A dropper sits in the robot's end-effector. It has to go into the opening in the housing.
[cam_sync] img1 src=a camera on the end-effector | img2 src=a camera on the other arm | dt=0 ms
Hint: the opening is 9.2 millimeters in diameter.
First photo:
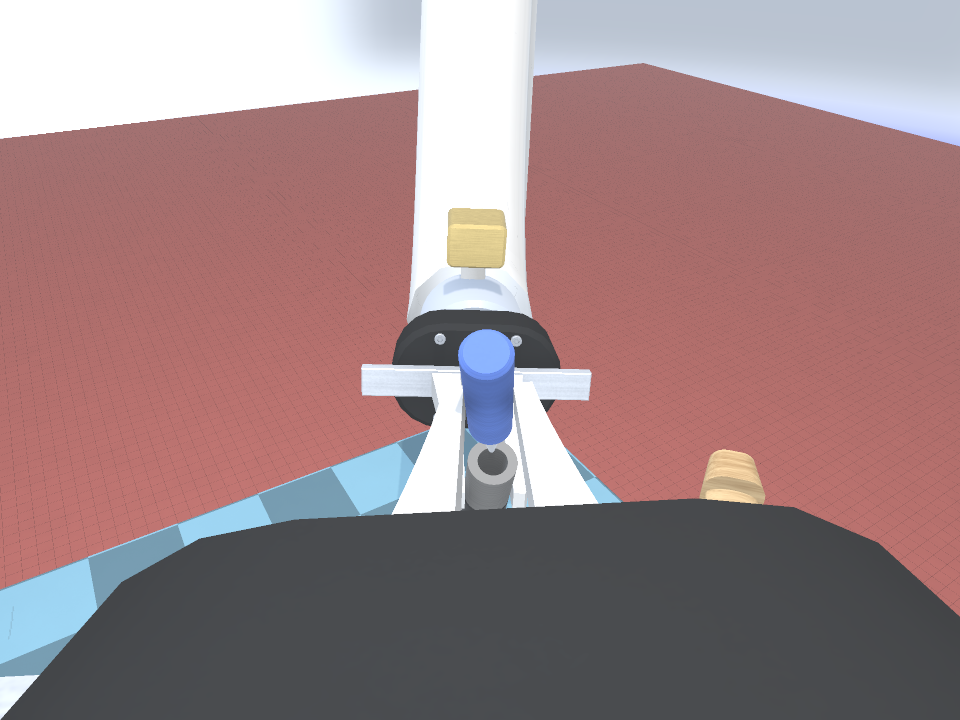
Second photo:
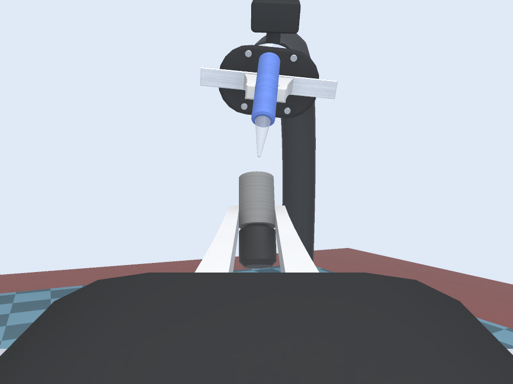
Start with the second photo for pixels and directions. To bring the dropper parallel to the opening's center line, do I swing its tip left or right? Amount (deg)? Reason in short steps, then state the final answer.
Tip at [258, 156]
50 mm back along its center line: [267, 77]
If it were straight, that would be at [256, 65]
The difference has a component of 10.8 px right
At about 1.97 px/mm, that's 10.8 / 1.97 = 5.5 mm
Its tail end leans asin(5.5 / 50) = 6° that way, so its tip points left
Final answer: Right, 6°

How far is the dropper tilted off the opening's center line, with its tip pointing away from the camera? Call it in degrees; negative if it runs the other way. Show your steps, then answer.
Tip at [258, 156]
50 mm back along its center line: [267, 77]
If it were straight, that would be at [256, 65]
The difference has a component of 10.5 px away from the camera
At about 1.29 px/mm, that's 10.5 / 1.29 = 8.1 mm
Its tail end leans asin(8.1 / 50) = 9° that way, so its tip points towards the camera
Final answer: -9

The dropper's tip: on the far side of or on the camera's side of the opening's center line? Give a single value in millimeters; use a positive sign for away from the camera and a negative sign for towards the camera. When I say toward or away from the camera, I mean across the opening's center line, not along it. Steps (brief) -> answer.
The second photo: tip at [258, 156], opening at [256, 178]
The first photo: tip at [491, 450], opening at [492, 461]
Let g be the gap along the axis, d the offset away from the second photo's camera, and s the offset to the right in the second photo
s ≈ 1.4 mm
In the second photo it looks 9.8 mm out along the axis: 0.93 g - 0.38 d = 9.8
In the first photo it looks 3.1 mm out along the axis: 0.45 g - 0.87 d - 0.17 s = 3.1
Solving: g = 11.4 mm, d = 2.0 mm
Final answer: 2.0

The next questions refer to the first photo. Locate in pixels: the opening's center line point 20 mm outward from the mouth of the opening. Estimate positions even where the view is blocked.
[499, 429]

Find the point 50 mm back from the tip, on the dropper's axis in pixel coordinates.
[487, 379]

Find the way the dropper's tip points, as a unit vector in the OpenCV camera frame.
[0.03, 0.42, 0.91]

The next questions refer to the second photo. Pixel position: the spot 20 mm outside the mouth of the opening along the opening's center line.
[255, 137]

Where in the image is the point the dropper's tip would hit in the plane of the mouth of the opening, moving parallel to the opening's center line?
[259, 180]

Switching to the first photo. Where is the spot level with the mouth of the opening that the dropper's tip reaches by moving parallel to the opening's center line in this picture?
[488, 467]
